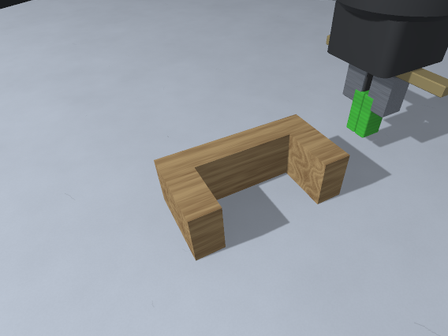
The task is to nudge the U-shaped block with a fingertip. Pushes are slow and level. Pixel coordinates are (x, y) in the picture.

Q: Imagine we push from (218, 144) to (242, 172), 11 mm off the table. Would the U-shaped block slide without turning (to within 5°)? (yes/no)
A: yes
